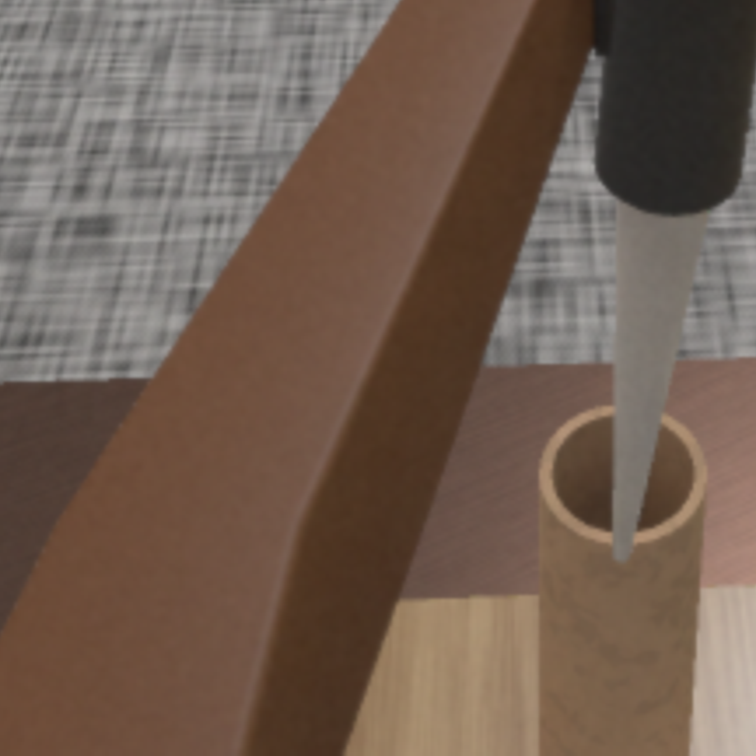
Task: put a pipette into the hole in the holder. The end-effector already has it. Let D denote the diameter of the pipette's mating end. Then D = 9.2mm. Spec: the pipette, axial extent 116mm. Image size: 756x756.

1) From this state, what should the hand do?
Tilt the pipette's rear end 3° to the left, pivoting on its tip. Move the pipette 15.3 mm away from the viewer. Then guide it straight in.
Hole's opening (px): (623, 471)
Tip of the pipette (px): (621, 554)

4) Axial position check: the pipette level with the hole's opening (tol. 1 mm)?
No
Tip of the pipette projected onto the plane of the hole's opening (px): (620, 592)
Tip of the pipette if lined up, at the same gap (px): (624, 434)
